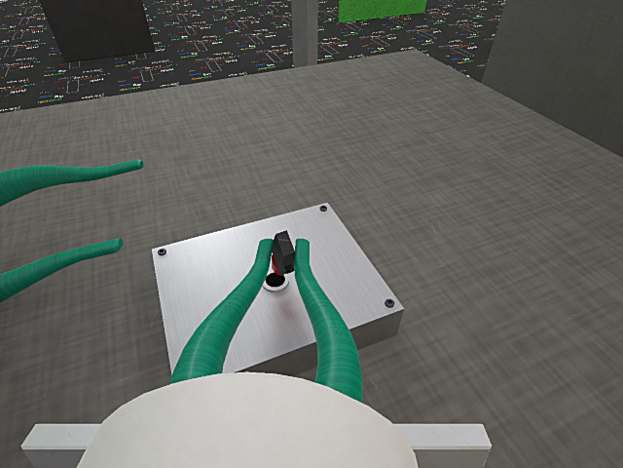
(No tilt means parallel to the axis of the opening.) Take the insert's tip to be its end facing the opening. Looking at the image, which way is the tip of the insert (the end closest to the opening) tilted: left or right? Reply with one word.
left
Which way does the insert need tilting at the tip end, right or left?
Right
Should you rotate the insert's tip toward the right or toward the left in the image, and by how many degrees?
Toward the right, 2°
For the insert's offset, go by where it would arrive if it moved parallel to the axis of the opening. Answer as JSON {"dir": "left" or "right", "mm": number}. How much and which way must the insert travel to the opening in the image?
{"dir": "left", "mm": 3.9}
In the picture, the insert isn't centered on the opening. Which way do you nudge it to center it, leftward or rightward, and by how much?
Leftward, 3.9 mm
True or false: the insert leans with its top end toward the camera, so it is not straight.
True
